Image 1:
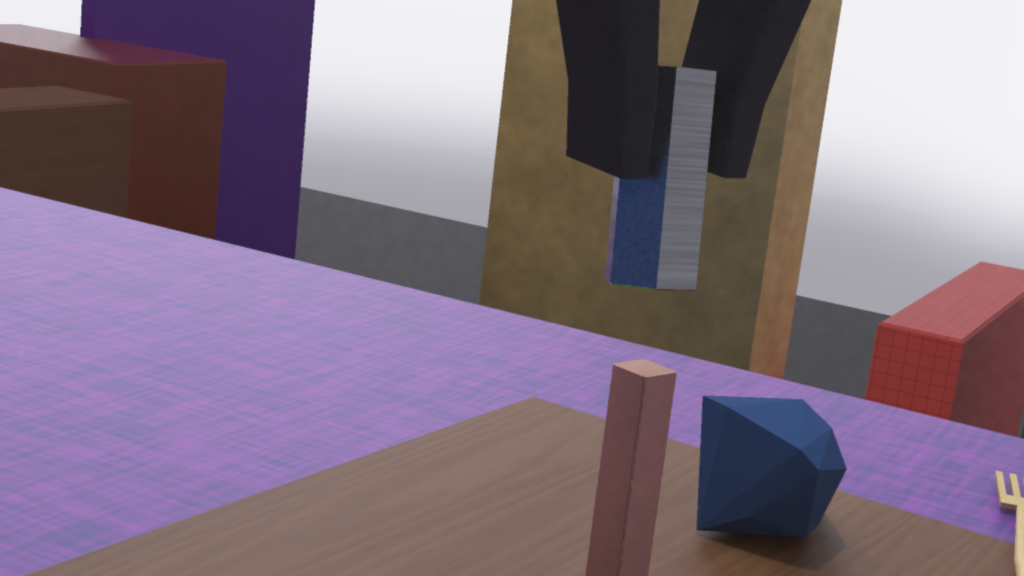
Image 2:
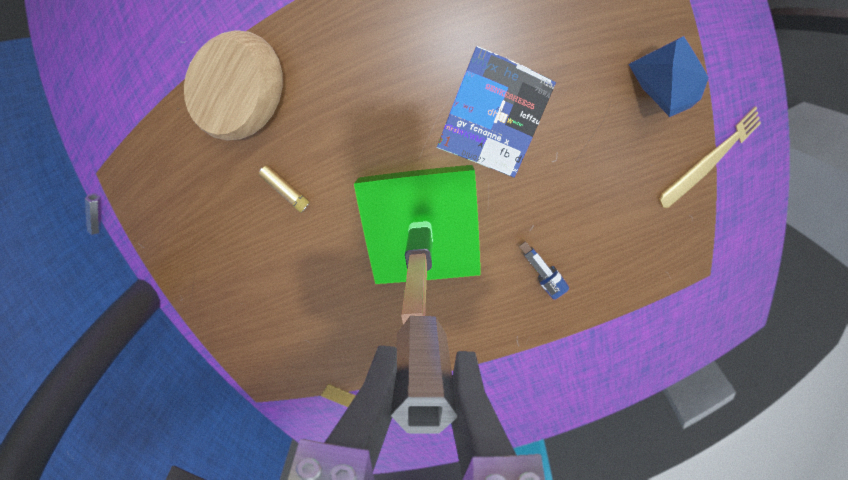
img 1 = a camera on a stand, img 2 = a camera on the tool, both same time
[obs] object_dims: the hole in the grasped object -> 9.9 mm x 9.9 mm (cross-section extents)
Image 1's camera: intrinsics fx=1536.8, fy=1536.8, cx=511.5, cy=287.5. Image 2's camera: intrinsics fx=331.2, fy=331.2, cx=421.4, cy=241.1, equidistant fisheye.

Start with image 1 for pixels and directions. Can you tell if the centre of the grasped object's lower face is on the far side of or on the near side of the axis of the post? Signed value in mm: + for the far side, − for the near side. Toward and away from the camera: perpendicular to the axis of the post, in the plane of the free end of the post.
8.1
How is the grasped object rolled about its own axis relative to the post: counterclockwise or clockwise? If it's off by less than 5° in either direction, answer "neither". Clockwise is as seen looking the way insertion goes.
clockwise
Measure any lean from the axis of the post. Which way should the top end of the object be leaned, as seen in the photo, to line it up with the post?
Right
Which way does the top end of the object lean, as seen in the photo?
Left
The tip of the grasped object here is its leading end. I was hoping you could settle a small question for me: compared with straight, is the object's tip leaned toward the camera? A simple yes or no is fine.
Yes
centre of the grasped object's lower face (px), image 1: (649, 285)
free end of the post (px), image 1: (644, 367)
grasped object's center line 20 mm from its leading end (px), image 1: (658, 186)
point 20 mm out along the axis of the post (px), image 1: (658, 270)
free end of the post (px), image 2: (413, 321)
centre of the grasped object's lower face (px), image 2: (421, 333)
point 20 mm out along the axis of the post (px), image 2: (410, 353)
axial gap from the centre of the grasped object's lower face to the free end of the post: 15.1 mm
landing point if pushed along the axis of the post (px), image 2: (422, 310)
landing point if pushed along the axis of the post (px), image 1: (640, 356)
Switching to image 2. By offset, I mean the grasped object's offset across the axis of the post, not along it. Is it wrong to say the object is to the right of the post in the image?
No
